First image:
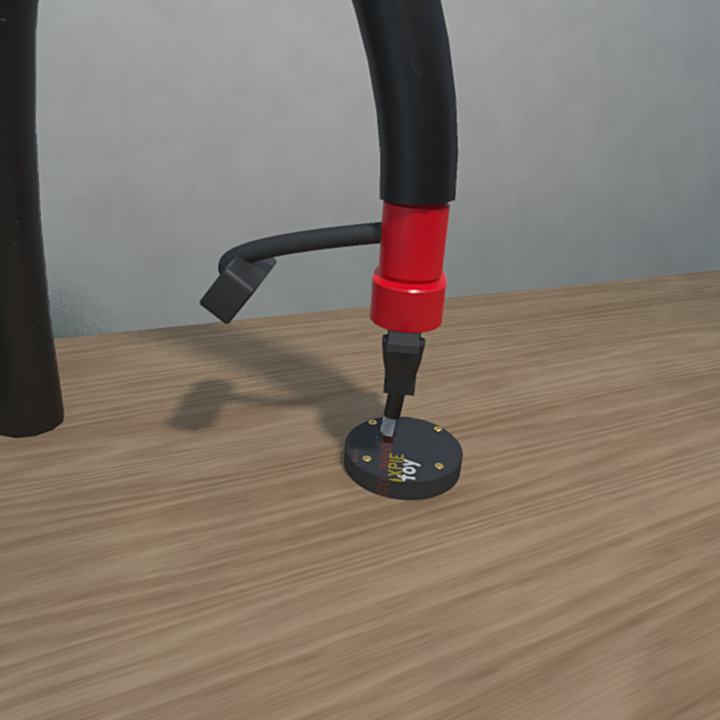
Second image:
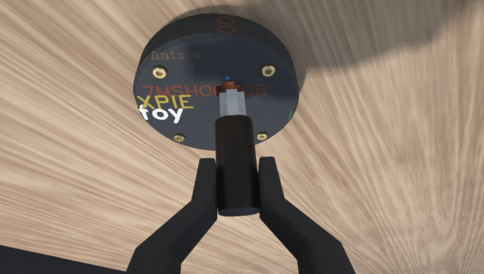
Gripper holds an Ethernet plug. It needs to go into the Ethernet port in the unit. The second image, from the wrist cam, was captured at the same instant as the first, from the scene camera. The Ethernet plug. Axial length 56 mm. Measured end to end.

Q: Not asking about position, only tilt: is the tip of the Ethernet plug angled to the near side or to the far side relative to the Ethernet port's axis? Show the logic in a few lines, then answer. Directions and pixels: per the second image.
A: Tip at (231, 96)
50 mm back along its center line: (238, 197)
If it were straight, that would be at (232, 191)
The difference has a component of 6.4 px to the far side
At about 1.14 px/mm, that's 6.4 / 1.14 = 5.6 mm
Its tail end leans asin(5.6 / 50) = 6° that way, so its tip points to the near side
Answer: Near side

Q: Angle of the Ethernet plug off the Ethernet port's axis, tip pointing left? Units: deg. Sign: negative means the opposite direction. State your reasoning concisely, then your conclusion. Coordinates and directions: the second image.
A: Tip at (231, 96)
50 mm back along its center line: (238, 197)
If it were straight, that would be at (232, 191)
The difference has a component of 5.9 px right
At about 2.61 px/mm, that's 5.9 / 2.61 = 2.3 mm
Its tail end leans asin(2.3 / 50) = 3° that way, so its tip points left
Answer: 3
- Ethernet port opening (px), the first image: (388, 438)
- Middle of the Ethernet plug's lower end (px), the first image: (387, 432)
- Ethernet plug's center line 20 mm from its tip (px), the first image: (393, 408)
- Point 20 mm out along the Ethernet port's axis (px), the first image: (390, 415)
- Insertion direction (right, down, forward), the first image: [-0.06, 0.91, 0.41]
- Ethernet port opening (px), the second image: (228, 90)
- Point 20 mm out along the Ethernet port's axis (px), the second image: (228, 122)
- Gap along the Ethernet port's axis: 4.5 mm
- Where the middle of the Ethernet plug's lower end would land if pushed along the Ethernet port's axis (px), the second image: (231, 89)
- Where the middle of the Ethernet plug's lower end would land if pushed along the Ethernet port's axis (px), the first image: (387, 437)

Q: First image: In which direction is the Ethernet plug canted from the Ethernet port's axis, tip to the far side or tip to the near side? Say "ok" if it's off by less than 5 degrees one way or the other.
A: ok

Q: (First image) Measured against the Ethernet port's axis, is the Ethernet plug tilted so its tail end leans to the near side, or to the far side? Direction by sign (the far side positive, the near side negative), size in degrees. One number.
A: 2
